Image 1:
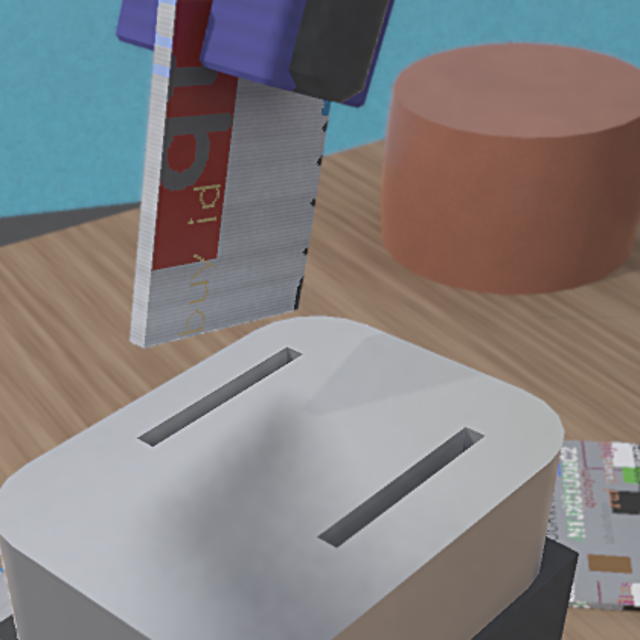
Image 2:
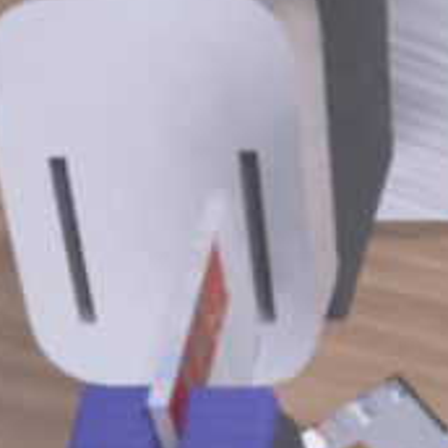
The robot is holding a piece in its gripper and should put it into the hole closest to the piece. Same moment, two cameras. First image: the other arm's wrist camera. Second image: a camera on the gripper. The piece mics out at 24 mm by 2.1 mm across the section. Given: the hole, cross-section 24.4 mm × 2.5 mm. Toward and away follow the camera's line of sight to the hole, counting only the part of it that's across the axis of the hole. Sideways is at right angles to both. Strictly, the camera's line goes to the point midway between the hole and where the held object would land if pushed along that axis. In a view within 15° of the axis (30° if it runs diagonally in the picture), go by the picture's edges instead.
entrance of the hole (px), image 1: (223, 394)
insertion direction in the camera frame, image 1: [0.05, 0.74, 0.67]
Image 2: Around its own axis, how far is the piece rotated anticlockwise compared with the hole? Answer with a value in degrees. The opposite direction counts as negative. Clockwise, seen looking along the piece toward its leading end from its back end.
0
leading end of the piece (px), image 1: (218, 325)
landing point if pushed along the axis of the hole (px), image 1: (221, 399)
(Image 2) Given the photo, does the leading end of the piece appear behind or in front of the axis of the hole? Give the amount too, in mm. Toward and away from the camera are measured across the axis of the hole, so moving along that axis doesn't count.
0 mm
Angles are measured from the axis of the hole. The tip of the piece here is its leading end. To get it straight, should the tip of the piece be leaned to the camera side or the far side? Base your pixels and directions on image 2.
Lean it 12° to the far side.
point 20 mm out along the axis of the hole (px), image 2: (220, 321)
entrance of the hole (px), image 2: (257, 240)
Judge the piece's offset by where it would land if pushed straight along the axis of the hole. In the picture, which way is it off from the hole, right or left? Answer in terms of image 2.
left
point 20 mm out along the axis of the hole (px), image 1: (216, 227)
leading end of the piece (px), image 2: (236, 269)
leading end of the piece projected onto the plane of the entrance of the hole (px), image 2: (252, 234)
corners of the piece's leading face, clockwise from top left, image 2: (210, 190), (228, 189), (259, 340), (243, 340)
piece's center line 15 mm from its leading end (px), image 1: (236, 182)
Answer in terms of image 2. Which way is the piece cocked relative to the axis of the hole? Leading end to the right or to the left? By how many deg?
7° left
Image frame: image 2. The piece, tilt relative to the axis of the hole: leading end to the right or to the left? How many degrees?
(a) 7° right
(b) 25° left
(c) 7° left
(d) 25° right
c
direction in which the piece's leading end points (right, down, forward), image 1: [-0.11, 0.85, 0.52]
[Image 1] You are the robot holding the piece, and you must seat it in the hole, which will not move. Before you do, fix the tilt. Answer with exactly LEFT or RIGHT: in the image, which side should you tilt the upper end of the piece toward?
LEFT
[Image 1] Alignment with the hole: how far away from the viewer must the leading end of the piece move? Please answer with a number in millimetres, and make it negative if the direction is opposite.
1
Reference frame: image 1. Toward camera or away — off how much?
1 mm toward the camera.
